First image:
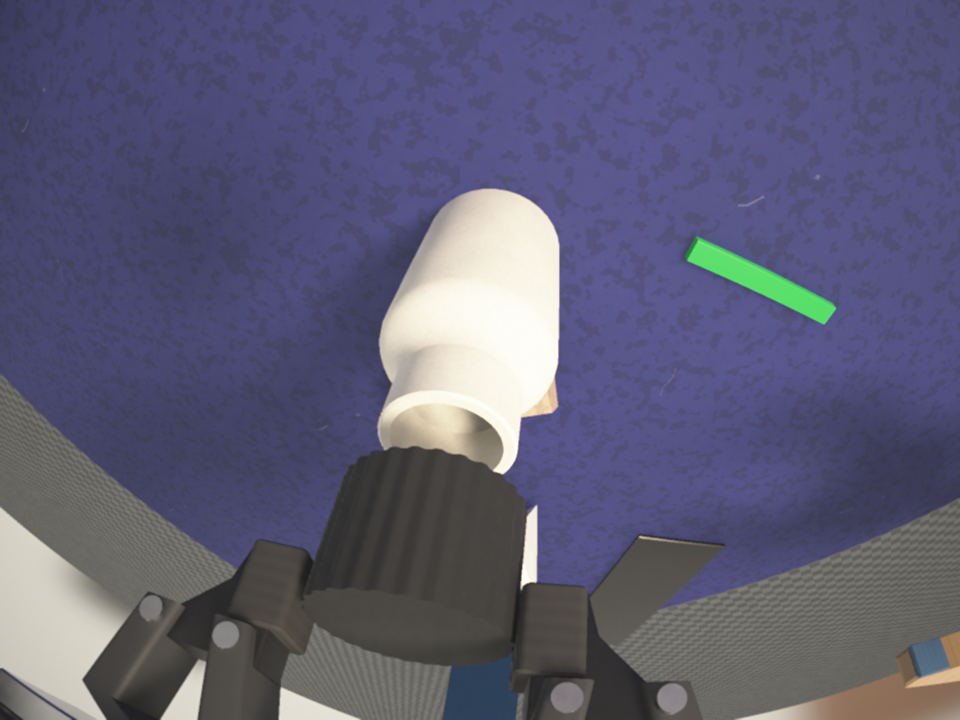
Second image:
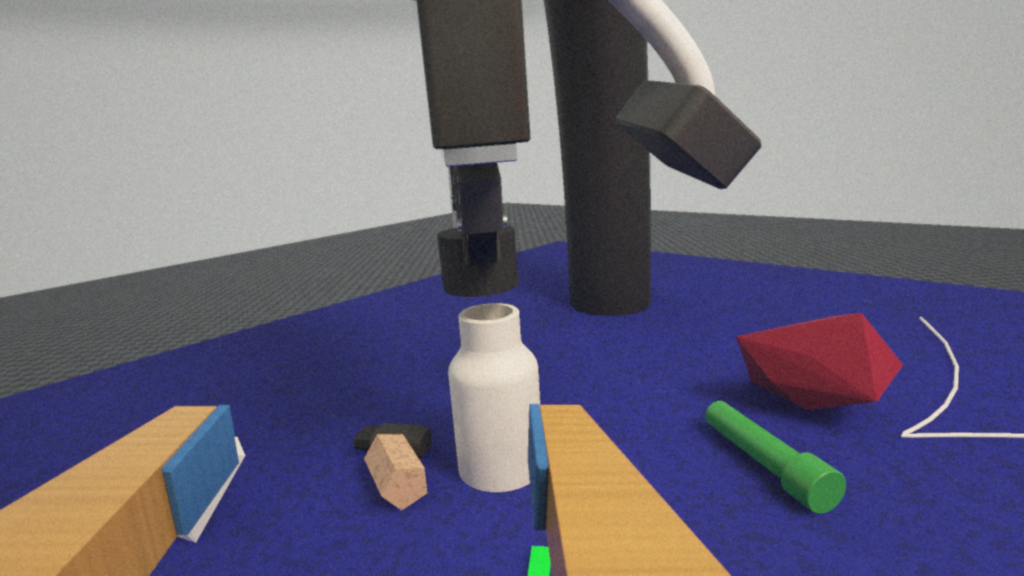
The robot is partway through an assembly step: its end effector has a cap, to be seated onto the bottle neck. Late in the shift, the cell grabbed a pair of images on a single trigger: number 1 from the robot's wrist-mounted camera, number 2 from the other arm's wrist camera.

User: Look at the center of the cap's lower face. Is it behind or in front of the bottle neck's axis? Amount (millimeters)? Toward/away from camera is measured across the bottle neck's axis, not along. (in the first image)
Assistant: Behind, 2.5 mm
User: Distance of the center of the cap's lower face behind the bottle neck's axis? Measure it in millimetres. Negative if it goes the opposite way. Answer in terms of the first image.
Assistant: 2.5
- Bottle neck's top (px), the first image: (445, 445)
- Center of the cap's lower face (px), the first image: (433, 506)
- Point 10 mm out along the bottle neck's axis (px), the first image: (436, 484)
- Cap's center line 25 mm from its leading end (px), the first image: (406, 628)
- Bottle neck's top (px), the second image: (488, 312)
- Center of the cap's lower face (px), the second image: (481, 285)
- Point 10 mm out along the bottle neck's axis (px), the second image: (487, 292)
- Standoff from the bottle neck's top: 13.4 mm
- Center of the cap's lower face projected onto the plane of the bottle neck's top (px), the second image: (483, 312)
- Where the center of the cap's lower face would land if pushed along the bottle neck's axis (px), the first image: (445, 453)
